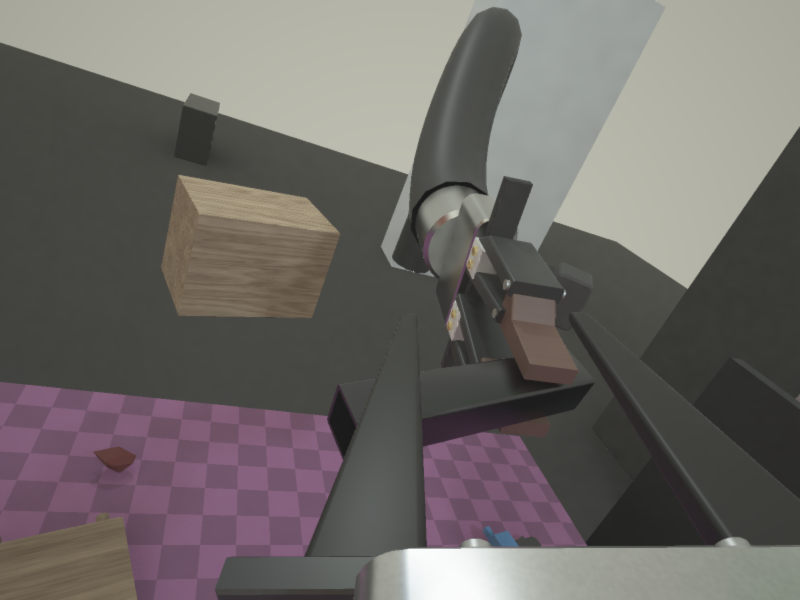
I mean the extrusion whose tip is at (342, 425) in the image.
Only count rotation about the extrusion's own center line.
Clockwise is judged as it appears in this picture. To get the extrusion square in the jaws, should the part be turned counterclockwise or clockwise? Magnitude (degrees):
counterclockwise, 8°

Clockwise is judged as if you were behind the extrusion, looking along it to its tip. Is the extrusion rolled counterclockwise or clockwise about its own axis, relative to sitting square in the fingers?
counterclockwise

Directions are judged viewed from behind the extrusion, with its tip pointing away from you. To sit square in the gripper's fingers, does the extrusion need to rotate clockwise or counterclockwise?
clockwise

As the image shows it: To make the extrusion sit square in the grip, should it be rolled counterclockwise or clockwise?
counterclockwise
